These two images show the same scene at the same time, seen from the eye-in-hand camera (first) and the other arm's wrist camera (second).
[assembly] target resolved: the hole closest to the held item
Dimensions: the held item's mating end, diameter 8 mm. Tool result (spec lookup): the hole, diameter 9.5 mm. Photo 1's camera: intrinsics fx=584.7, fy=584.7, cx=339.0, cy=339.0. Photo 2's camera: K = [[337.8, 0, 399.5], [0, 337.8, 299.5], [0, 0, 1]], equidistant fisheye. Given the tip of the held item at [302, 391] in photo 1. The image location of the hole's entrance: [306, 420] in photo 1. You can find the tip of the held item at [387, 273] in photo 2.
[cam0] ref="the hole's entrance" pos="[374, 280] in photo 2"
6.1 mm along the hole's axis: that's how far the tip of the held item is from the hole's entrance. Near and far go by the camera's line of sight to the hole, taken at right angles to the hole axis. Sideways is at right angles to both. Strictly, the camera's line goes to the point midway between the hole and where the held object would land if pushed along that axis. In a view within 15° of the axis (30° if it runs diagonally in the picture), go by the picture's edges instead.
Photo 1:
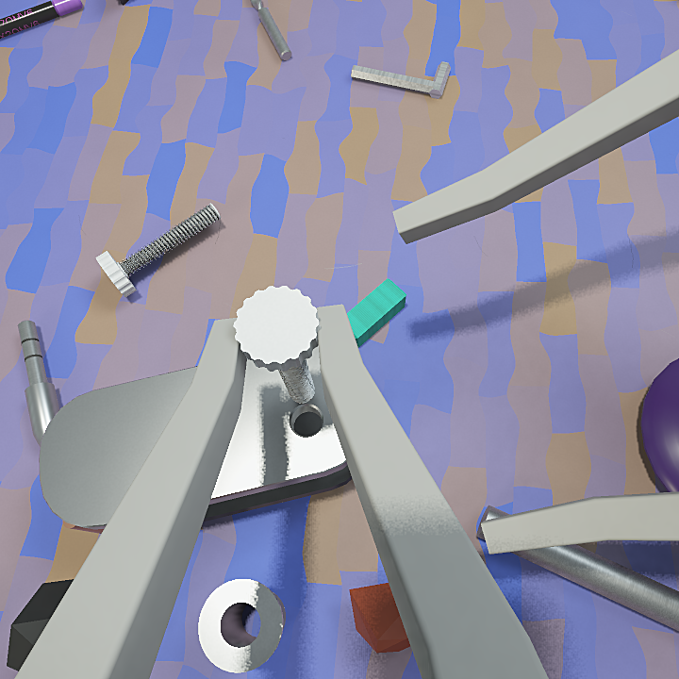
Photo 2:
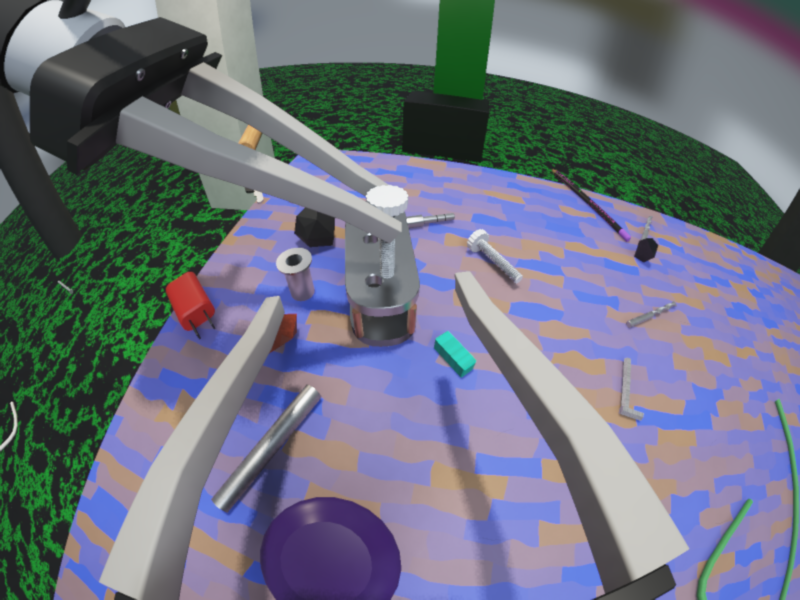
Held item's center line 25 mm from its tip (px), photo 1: [291, 363]
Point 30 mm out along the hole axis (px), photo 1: [295, 391]
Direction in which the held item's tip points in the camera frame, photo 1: [0.06, 0.38, 0.92]
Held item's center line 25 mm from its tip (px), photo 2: [387, 239]
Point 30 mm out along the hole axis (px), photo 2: [372, 240]
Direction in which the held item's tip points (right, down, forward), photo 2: [-0.02, 0.64, 0.76]
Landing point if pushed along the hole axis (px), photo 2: [387, 281]
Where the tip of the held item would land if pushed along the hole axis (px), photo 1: [304, 396]

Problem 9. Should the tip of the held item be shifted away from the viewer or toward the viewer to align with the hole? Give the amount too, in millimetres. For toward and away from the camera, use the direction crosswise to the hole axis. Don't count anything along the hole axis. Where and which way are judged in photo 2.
0.6 mm away

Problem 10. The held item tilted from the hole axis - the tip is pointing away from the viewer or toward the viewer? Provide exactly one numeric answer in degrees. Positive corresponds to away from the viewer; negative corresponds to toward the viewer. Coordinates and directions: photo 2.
-1

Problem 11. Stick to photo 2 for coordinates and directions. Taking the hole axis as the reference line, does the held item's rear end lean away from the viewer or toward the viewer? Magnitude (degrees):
1 degree away

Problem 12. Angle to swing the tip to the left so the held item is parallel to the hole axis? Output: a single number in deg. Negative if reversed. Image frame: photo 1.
+1

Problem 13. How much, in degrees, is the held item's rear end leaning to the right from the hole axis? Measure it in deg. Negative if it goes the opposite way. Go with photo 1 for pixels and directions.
-1
